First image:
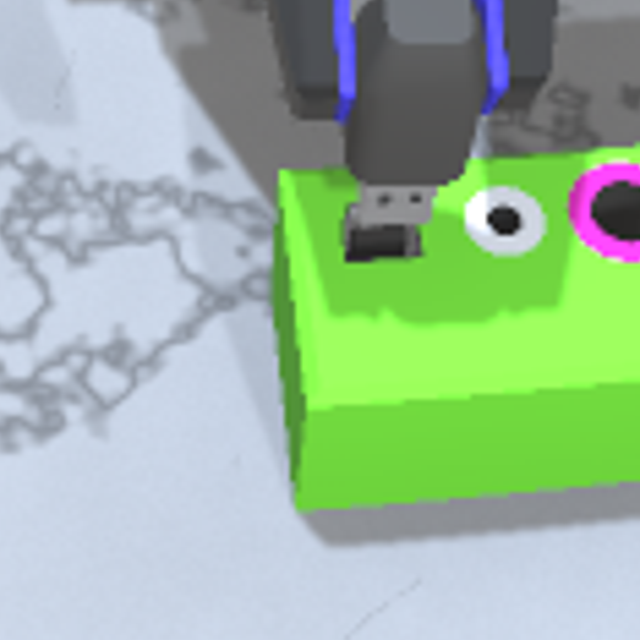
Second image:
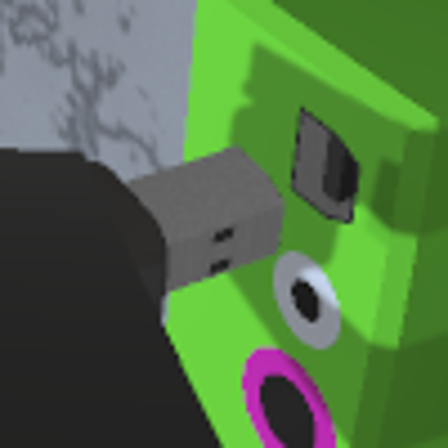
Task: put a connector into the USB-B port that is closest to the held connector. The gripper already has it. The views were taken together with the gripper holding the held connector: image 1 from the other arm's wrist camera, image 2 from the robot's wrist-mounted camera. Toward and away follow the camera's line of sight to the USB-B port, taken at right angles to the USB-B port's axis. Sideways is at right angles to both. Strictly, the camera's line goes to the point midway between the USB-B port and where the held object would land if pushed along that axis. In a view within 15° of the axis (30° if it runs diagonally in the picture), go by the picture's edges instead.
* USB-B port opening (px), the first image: (380, 229)
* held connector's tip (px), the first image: (391, 199)
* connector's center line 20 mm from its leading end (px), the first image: (412, 97)
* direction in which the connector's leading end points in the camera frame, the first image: [0.00, 0.63, 0.78]
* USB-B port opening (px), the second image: (325, 171)
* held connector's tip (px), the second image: (258, 203)
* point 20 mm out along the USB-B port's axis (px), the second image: (113, 247)
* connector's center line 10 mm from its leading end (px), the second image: (149, 241)
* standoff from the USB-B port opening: 0.65 cm
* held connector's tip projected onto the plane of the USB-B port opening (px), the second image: (323, 178)
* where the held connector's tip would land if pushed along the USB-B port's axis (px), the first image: (387, 230)
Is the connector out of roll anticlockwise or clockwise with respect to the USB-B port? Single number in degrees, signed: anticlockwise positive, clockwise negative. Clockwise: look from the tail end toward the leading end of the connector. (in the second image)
-3
